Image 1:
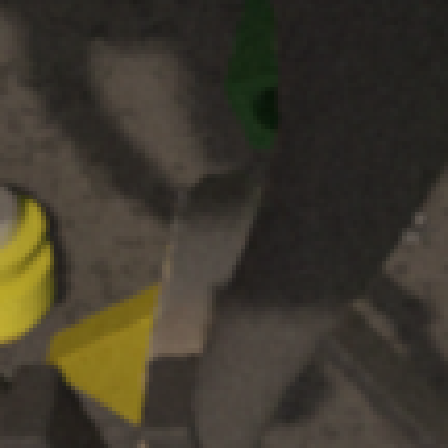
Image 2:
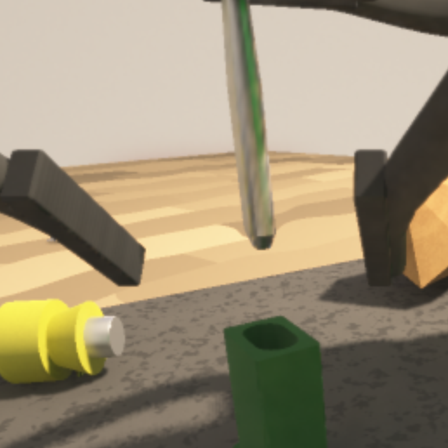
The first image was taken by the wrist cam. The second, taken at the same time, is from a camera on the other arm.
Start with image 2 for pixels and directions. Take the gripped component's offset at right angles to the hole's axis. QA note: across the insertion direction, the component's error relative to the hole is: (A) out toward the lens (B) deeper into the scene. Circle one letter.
B
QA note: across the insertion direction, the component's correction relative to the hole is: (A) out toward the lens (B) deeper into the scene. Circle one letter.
A
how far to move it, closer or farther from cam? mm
closer, 10.4 mm
